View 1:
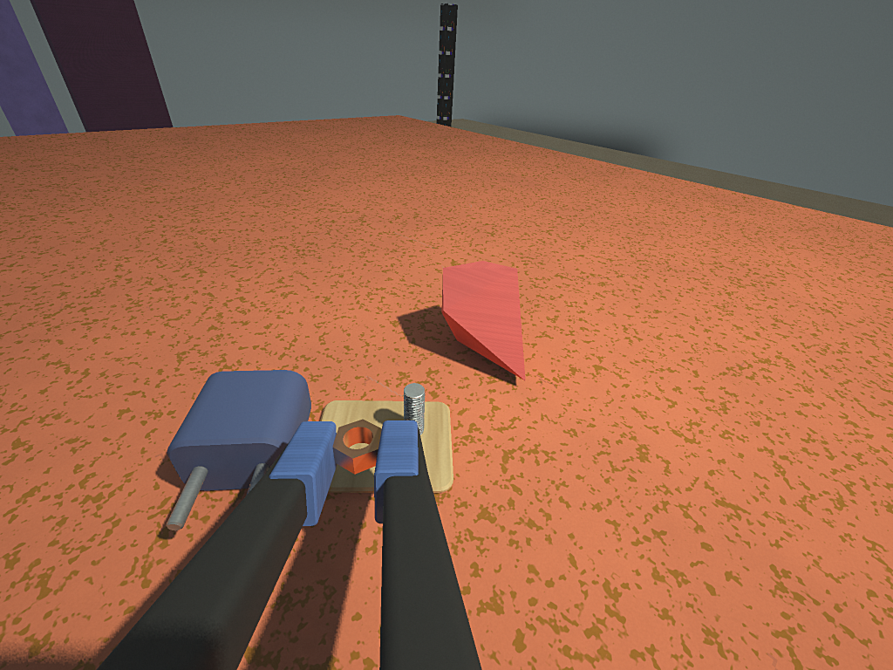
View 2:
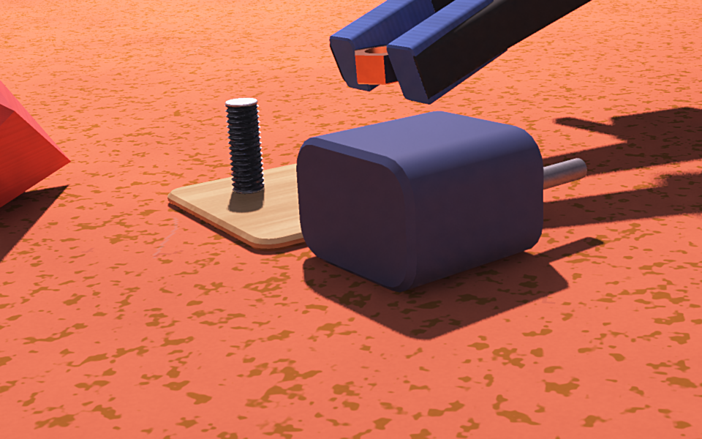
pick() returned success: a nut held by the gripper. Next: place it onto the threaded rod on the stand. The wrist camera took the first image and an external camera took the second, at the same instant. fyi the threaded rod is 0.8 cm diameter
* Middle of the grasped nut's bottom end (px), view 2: (384, 78)
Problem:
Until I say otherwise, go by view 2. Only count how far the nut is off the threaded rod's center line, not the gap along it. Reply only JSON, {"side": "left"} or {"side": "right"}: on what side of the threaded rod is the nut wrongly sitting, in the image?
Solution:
{"side": "right"}
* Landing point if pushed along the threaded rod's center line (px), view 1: (360, 460)
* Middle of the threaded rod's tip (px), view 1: (414, 389)
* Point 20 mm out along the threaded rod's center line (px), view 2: (234, 14)
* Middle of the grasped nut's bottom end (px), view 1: (359, 453)
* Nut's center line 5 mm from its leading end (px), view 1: (358, 442)
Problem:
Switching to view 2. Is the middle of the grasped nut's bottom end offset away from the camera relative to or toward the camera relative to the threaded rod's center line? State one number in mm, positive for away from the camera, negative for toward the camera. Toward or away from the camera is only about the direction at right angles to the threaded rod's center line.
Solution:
2.4
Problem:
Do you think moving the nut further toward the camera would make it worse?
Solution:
No
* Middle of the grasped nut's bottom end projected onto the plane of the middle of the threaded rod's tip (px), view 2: (384, 90)
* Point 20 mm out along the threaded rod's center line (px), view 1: (414, 345)
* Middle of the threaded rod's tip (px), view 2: (241, 101)
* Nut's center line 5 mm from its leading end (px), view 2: (382, 57)
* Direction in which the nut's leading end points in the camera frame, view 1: [-0.05, 0.84, 0.54]
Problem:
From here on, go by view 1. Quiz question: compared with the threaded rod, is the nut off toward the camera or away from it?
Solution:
Toward it
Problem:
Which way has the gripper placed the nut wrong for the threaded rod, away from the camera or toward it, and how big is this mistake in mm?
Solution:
Toward the camera, 28.6 mm.
